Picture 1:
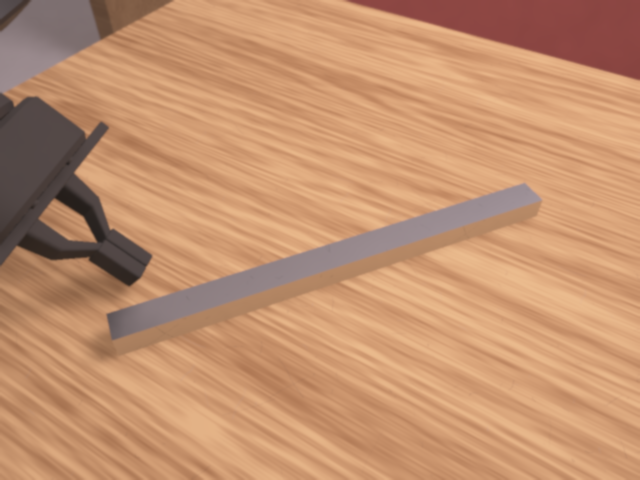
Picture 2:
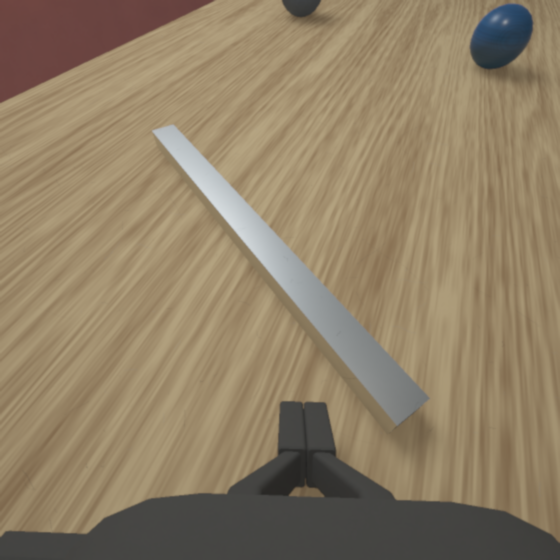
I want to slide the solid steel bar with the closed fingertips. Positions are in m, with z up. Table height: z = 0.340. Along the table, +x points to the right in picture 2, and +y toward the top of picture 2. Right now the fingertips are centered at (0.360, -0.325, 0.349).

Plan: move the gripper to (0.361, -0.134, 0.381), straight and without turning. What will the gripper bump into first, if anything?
The solid steel bar

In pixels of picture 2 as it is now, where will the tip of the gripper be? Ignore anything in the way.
(293, 111)

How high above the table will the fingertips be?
0.041 m
